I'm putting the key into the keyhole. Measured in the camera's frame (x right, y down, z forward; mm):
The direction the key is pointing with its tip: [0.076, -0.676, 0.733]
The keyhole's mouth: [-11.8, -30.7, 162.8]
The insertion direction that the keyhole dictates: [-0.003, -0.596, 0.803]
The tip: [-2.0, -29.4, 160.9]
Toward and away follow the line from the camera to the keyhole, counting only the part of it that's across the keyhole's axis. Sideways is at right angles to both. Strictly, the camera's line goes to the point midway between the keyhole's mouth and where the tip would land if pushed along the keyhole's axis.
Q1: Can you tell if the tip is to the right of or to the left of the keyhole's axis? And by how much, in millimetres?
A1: 9.7 mm right
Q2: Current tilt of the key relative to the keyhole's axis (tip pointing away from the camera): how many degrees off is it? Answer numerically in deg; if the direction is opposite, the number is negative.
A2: -6.4
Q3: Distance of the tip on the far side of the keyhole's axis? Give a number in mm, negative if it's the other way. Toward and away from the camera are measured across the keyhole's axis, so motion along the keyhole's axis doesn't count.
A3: -0.9
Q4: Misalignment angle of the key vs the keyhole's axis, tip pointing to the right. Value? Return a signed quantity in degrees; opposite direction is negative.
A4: +3.9
